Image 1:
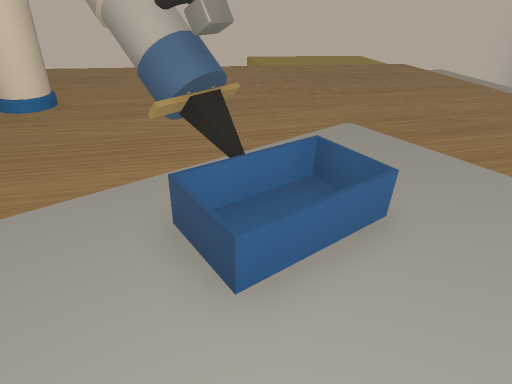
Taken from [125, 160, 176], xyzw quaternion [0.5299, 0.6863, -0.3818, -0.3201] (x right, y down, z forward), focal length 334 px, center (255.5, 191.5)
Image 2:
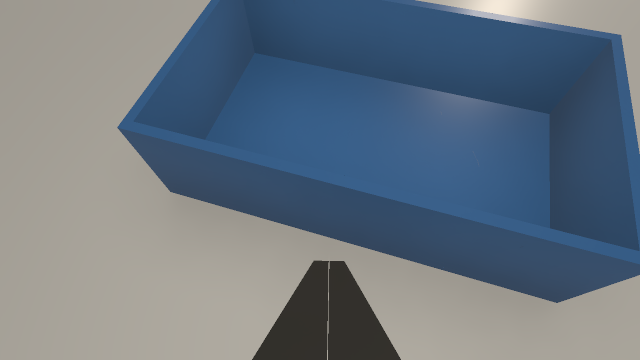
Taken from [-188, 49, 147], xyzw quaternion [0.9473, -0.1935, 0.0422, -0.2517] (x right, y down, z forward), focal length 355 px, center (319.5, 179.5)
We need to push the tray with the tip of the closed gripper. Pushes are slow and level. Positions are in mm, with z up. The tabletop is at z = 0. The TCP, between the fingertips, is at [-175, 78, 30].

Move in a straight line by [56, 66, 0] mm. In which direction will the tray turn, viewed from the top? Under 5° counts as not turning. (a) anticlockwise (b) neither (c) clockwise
b

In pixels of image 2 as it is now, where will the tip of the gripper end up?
[385, 84]

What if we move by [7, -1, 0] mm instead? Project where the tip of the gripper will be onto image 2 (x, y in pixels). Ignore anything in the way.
[350, 263]
